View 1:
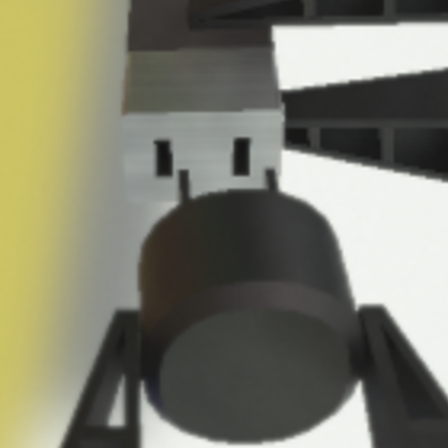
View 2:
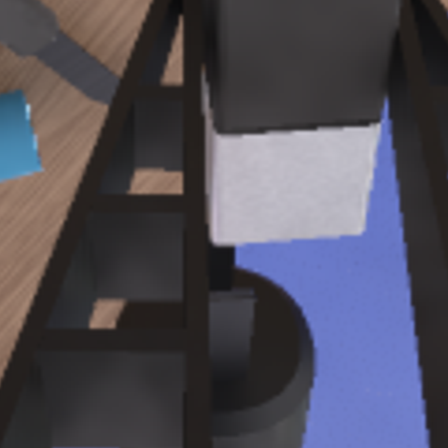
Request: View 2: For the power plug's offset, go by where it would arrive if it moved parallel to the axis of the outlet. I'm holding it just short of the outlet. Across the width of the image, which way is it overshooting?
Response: To the left.
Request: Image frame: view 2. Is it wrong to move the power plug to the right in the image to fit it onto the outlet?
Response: No
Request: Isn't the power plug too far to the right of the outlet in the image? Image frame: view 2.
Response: No
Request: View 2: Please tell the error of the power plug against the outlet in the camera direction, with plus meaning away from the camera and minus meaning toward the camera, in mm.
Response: -4.3 mm
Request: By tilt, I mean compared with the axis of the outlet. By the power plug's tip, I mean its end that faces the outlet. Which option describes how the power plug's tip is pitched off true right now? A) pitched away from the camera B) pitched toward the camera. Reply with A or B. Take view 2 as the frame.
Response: A
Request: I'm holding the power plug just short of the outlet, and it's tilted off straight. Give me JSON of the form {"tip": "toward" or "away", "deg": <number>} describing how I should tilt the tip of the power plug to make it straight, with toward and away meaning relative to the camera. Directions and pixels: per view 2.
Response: {"tip": "toward", "deg": 3}
